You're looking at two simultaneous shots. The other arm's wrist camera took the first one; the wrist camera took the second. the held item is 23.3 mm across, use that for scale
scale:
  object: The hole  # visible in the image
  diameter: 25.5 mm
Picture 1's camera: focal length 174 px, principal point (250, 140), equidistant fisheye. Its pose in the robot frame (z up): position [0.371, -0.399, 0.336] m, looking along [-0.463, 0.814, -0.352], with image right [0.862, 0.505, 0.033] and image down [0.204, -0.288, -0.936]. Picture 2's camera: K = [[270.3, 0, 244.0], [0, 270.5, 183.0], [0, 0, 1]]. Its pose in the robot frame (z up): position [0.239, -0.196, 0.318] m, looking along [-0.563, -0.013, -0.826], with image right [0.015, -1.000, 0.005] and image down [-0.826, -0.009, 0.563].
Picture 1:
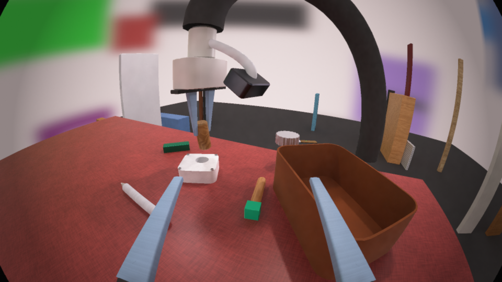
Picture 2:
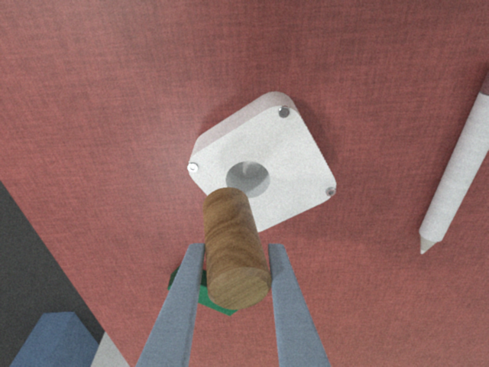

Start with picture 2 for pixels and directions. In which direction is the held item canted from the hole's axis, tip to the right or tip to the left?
left
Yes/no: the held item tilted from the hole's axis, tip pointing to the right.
no
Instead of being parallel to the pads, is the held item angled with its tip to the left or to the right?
left
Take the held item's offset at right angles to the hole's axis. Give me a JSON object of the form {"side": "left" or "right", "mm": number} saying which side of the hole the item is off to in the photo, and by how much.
{"side": "left", "mm": 11.5}
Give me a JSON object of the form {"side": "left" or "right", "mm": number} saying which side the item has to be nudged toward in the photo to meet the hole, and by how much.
{"side": "right", "mm": 11.5}
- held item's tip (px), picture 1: (205, 147)
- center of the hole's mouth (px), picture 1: (202, 159)
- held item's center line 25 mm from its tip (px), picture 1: (203, 135)
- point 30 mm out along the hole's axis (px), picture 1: (200, 144)
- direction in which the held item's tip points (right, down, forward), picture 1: [0.05, 0.88, 0.48]
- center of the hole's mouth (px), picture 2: (247, 180)
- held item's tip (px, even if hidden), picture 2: (225, 203)
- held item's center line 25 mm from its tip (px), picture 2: (232, 239)
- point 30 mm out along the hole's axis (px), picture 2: (248, 215)
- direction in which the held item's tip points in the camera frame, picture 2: [-0.16, -0.56, 0.81]
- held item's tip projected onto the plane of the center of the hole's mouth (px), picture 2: (227, 180)
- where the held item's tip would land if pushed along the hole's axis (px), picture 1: (206, 157)
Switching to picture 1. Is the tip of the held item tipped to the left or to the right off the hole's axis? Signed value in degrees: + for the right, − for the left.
7
